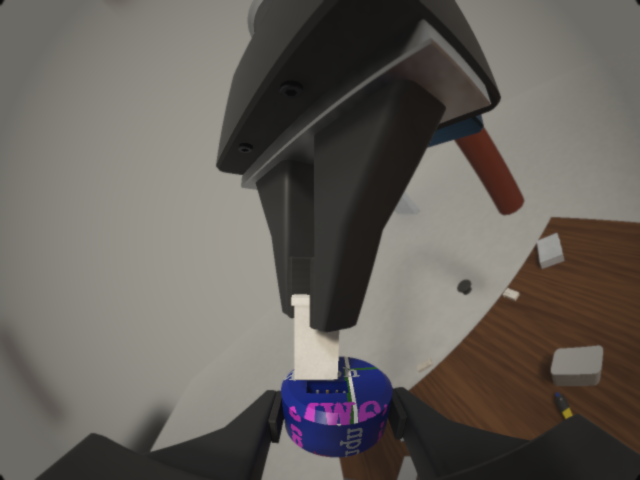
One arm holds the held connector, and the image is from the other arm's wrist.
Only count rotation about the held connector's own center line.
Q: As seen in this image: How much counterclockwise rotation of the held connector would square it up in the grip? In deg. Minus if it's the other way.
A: 28
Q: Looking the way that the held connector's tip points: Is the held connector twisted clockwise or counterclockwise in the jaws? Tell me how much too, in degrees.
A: clockwise, 28 degrees
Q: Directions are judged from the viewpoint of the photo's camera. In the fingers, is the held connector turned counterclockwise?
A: no
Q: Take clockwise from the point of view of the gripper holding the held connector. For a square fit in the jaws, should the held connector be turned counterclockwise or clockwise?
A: counterclockwise
